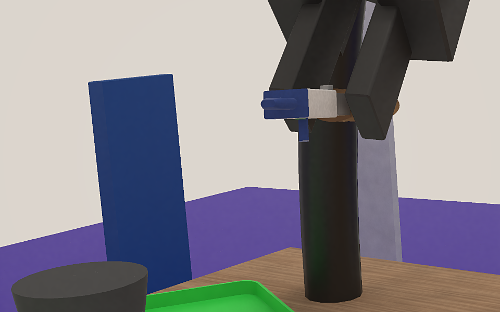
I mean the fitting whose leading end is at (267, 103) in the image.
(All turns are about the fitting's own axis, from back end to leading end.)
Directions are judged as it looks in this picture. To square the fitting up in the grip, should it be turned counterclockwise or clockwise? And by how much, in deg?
7 degrees clockwise
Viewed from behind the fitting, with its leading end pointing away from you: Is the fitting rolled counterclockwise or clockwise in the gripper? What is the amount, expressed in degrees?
7 degrees clockwise
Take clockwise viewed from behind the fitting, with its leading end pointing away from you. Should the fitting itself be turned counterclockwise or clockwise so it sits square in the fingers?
counterclockwise
